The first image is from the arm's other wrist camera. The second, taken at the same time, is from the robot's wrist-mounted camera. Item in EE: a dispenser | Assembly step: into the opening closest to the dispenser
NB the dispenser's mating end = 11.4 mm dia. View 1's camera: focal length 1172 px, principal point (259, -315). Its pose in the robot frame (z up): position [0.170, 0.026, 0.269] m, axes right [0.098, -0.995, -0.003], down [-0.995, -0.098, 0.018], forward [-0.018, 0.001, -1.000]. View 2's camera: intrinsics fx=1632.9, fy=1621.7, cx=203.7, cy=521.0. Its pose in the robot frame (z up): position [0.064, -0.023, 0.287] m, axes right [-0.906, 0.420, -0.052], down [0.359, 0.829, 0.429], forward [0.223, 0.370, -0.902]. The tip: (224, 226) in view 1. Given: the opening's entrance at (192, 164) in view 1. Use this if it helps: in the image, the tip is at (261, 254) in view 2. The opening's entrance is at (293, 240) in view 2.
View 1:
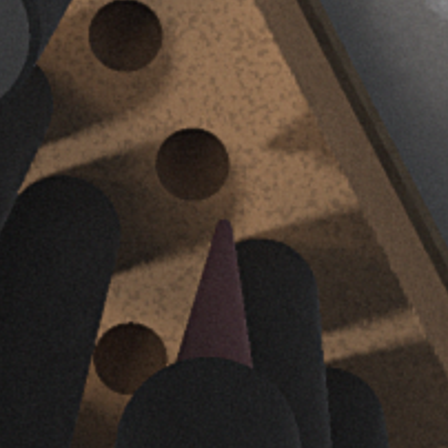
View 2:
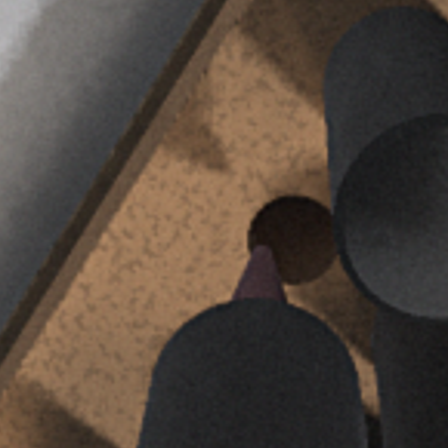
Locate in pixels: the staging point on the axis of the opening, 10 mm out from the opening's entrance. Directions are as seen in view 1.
(188, 191)

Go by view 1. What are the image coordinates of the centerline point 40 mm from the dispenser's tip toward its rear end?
(211, 404)

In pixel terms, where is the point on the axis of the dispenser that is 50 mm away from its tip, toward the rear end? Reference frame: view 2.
(254, 411)

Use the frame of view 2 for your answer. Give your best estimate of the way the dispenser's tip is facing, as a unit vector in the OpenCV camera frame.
[0.04, -0.43, 0.90]

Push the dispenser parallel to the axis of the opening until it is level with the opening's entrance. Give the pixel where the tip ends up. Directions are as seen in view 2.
(265, 204)

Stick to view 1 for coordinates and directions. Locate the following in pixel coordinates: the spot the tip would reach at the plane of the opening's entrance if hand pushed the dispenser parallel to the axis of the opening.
(228, 159)

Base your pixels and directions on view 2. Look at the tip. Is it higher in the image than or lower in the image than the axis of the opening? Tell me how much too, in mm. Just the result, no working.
higher, 4.7 mm

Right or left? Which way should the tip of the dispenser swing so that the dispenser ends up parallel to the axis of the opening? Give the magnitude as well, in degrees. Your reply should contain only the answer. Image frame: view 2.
0°

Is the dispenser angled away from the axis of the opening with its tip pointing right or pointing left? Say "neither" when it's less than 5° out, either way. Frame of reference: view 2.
neither
